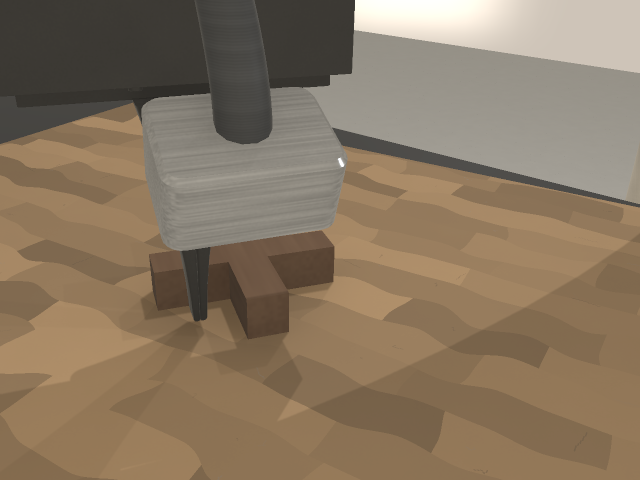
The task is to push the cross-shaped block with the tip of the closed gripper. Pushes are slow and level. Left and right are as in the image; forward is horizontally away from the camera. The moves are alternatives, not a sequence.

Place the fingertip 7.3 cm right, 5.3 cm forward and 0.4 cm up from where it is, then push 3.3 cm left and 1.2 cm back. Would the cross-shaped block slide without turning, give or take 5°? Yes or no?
Yes

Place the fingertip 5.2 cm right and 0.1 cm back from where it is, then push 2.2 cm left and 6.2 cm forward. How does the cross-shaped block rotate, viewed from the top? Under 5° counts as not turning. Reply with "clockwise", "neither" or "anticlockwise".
anticlockwise

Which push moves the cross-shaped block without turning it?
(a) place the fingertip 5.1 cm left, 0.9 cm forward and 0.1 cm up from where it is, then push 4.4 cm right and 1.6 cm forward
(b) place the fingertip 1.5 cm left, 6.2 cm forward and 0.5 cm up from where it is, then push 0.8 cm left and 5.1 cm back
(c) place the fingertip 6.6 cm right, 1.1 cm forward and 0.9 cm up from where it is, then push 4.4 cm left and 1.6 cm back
(a)

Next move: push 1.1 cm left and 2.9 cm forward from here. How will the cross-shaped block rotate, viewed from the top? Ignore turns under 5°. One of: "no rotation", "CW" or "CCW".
CW

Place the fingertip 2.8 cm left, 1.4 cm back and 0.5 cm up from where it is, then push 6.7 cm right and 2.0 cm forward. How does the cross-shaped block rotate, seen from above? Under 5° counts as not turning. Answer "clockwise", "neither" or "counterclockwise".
counterclockwise

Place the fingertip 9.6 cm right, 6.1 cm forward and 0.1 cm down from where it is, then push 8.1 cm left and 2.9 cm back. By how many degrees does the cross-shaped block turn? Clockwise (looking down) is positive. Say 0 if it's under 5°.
0

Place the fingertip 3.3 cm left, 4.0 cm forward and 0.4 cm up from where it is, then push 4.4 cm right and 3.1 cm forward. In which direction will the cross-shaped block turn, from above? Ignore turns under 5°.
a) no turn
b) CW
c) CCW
b

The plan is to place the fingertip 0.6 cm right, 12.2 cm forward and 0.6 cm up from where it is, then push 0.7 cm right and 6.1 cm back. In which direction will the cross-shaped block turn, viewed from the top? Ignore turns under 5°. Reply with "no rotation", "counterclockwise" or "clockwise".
no rotation

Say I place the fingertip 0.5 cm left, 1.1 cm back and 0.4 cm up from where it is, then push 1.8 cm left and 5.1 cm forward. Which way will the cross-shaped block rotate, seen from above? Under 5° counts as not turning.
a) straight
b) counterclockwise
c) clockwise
c

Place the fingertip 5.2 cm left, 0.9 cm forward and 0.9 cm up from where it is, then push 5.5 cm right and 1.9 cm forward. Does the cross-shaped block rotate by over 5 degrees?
No.
